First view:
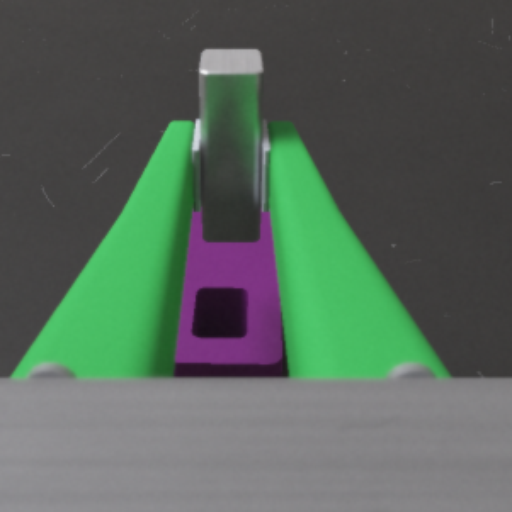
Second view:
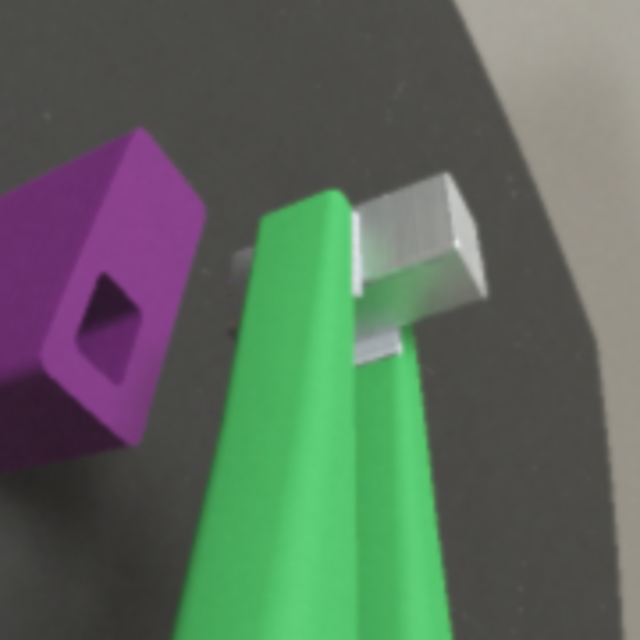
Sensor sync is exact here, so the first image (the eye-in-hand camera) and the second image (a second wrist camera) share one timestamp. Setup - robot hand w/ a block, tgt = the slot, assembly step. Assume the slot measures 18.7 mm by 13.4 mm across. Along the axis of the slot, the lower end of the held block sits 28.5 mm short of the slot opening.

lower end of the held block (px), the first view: (231,223)
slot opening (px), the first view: (220,311)
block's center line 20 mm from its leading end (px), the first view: (231,140)
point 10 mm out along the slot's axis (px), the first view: (220,279)
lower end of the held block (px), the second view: (248,311)
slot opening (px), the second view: (110,328)
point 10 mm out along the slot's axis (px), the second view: (153,314)
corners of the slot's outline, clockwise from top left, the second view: (101,267), (144,313), (120,390), (72,345)
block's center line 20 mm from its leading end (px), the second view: (359,271)
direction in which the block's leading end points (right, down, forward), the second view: [-0.89, 0.30, 0.35]
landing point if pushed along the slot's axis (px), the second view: (116,351)
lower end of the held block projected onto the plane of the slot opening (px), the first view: (232,320)
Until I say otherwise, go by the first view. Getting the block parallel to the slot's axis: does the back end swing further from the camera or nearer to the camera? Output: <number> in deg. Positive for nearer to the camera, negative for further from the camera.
5
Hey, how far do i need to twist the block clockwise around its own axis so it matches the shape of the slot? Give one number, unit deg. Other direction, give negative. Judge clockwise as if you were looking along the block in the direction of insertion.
2
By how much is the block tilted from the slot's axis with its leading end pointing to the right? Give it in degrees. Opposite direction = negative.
-1
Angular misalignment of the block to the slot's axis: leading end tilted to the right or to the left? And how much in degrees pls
1° left
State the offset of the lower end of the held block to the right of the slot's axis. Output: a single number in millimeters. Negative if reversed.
3
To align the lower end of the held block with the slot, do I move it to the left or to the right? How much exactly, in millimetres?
3 mm left
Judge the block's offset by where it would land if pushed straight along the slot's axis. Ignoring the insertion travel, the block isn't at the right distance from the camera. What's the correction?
Move it farther from the camera.
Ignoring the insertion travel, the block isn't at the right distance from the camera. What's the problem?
It's too close to the camera.
